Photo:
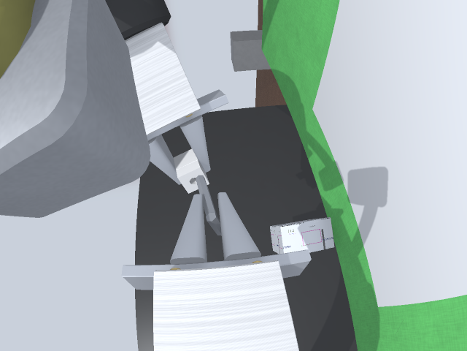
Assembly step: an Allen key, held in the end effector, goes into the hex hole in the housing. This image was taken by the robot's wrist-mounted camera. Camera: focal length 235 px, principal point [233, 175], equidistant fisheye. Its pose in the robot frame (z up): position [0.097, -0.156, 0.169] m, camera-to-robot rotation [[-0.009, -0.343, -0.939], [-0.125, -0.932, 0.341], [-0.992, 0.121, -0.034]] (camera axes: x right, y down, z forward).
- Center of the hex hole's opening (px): [194, 181]

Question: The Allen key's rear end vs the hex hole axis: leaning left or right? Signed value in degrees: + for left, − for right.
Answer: 1

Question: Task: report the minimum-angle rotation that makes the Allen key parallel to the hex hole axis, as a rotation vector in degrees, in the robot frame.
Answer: [0, 1, -2]
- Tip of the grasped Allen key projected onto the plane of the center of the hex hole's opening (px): [196, 168]
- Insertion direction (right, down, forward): [-0.31, -0.64, 0.70]

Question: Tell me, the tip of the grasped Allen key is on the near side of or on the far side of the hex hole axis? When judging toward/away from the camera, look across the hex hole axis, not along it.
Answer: Near side

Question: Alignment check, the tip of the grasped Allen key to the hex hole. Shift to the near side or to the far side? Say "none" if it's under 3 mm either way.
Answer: Far side

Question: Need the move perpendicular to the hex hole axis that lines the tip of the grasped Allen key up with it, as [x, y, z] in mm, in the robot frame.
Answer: [-9.3, -5.5, 3.9]
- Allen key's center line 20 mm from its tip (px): [206, 199]
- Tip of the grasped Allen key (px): [200, 178]

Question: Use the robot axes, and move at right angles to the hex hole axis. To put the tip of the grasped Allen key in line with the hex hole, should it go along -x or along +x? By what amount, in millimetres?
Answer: -x, 9.3 mm

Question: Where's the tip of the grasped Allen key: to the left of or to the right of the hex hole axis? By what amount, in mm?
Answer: Right, 4.5 mm

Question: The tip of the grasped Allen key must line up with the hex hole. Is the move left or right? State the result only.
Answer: Left
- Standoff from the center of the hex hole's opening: 10.3 mm

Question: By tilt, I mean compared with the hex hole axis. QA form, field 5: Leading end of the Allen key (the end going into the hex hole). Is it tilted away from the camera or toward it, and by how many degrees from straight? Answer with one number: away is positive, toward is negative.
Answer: 2°
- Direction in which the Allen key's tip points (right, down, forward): [-0.30, -0.62, 0.73]

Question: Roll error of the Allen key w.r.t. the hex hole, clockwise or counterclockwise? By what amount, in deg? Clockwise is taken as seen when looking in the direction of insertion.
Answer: Unclear from this view: somewhere between 6° clockwise and 31° counterclockwise. A closer look or another angle would help.

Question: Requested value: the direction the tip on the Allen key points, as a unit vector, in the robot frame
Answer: [-0.47, 0.86, 0.19]
